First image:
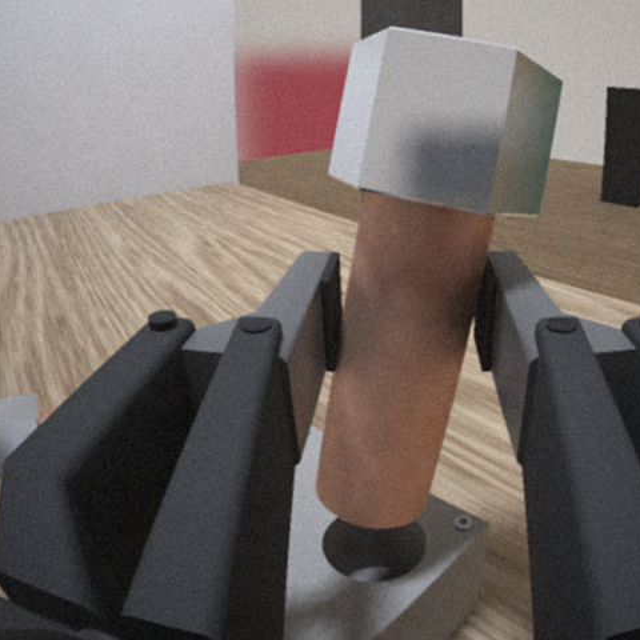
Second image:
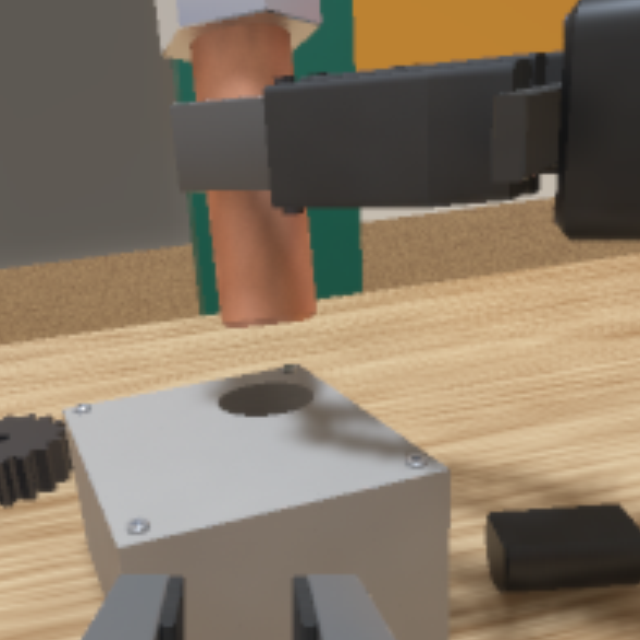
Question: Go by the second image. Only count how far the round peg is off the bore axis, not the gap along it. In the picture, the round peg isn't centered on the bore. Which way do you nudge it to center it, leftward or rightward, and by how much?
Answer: Leftward, 2.9 mm
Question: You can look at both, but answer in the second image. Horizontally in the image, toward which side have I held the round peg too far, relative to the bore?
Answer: The right.
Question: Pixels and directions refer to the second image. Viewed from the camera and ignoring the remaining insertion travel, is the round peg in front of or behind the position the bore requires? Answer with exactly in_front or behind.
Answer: in_front
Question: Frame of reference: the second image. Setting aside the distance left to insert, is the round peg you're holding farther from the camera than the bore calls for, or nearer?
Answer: Nearer
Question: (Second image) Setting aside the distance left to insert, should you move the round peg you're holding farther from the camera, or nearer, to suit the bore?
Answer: Farther
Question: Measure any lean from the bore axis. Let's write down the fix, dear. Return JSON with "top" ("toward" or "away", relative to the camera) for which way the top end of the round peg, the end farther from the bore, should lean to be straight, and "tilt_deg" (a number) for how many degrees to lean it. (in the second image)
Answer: {"top": "toward", "tilt_deg": 14}
